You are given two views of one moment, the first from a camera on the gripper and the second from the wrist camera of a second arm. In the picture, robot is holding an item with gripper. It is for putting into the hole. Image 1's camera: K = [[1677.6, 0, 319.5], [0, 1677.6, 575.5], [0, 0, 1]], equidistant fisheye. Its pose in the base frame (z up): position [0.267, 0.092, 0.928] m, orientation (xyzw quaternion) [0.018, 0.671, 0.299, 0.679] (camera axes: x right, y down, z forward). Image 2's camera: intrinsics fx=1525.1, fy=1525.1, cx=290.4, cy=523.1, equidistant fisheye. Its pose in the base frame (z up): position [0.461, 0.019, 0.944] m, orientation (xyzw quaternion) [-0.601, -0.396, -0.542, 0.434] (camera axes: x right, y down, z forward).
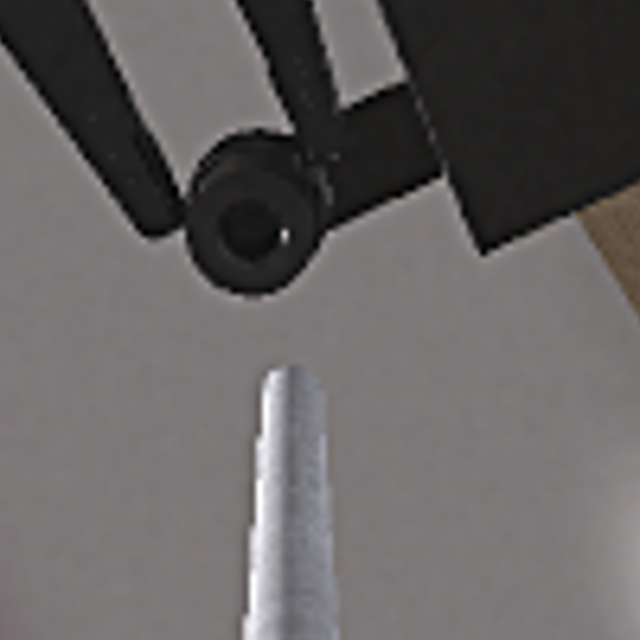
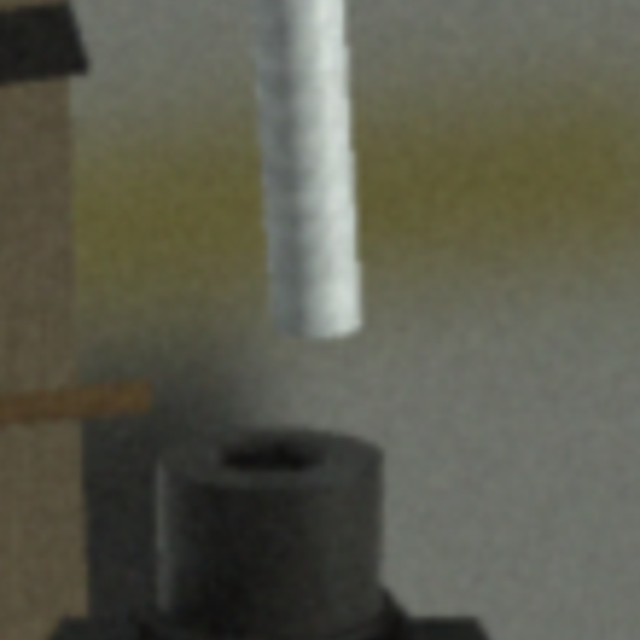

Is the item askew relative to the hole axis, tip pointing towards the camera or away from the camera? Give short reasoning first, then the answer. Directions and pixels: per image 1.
If it were straight, the item would be seen about 19° from end-on
It's seen about 14° from end-on
Its tail end leans 19 - 14 = 5° towards the camera, so its tip points away from the camera
Answer: Away

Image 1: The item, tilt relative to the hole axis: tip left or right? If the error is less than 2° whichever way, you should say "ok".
ok

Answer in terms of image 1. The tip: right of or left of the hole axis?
Right

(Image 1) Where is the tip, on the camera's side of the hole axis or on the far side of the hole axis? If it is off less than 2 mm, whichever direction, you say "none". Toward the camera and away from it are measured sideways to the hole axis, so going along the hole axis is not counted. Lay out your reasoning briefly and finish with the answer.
Image 1: tip at x=292, y=393, hole at x=250, y=233
Image 2: tip at x=316, y=326, hole at x=270, y=455
Let g be the gap along the axis, d the offset away from image 1's camera, and s the offset to the right in image 1
s ≈ 8.9 mm
In image 1 it looks 19.8 mm out along the axis: 0.24 g + 0.97 d - 0.08 s = 19.8
In image 2 it looks 11.7 mm out along the axis: 0.96 g + 0.22 d + 0.15 s = 11.7
Solving: g = 6.3 mm, d = 19.6 mm
Answer: Far side
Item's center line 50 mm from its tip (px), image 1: x=292, y=504
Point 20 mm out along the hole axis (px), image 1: x=242, y=271
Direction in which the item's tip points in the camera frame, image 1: [-0.01, -0.34, 0.94]
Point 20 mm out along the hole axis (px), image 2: x=271, y=198
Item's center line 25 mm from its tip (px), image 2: x=299, y=50
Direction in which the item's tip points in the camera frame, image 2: [0.06, 0.93, 0.37]
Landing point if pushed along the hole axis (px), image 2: x=315, y=393
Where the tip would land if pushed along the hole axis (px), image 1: x=294, y=378

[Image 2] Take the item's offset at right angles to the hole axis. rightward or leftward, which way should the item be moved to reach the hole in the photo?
leftward

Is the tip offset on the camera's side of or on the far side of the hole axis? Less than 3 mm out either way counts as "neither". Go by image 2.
Far side

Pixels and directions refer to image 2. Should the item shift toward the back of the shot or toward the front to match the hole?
Toward the front
